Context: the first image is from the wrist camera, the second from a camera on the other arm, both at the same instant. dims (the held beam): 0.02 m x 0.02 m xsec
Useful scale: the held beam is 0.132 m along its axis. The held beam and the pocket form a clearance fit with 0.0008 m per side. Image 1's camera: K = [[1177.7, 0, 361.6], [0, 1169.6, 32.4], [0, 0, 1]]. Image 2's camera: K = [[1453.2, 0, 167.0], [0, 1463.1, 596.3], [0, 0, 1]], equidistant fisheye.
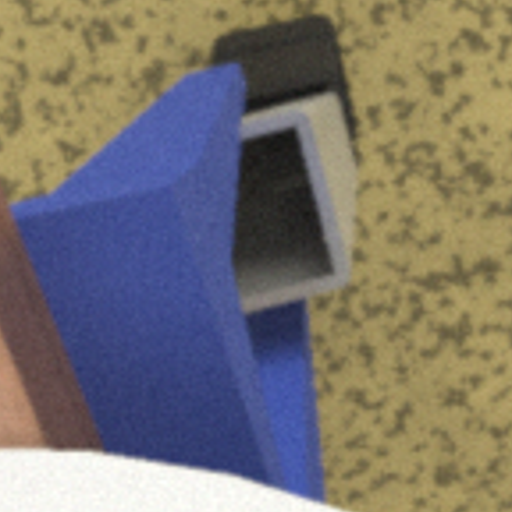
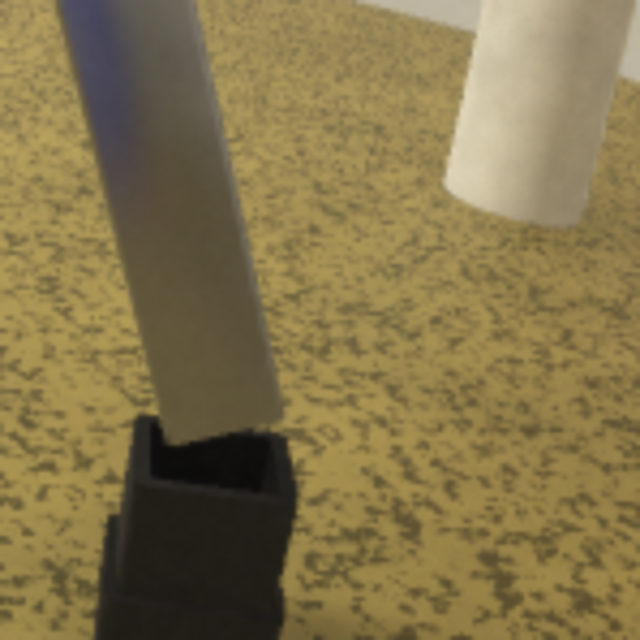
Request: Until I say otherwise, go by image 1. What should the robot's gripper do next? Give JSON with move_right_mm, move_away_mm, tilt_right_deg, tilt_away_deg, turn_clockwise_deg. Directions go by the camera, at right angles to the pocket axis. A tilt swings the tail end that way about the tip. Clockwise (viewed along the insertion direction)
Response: {"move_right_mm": -2.7, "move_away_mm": 0.3, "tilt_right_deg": 4, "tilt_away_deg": 21, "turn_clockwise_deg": 3}

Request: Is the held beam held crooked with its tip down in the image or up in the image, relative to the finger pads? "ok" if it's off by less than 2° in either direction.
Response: Down
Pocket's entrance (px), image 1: (290, 134)
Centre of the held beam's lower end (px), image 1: (303, 146)
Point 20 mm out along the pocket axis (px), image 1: (294, 172)
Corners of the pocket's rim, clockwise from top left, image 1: (232, 102), (326, 81), (345, 165), (254, 186)
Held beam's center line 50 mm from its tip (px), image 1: (289, 163)
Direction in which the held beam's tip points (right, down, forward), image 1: [0.00, 0.04, 1.00]
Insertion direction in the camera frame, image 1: [-0.11, -0.32, 0.94]
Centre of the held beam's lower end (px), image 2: (221, 406)
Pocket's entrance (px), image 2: (213, 457)
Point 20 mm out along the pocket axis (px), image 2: (234, 348)
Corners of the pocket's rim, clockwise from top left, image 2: (150, 421), (271, 438), (281, 496), (150, 478)
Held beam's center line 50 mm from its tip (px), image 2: (154, 123)
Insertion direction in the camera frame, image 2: [-0.16, 0.84, 0.52]
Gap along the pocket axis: 8.2 mm
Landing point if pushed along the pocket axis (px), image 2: (213, 450)
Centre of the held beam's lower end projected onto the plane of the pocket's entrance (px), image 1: (301, 131)

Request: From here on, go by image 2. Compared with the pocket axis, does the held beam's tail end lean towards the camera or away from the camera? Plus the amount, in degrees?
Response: Towards, 5°

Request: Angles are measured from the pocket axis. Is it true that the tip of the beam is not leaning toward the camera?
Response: Yes
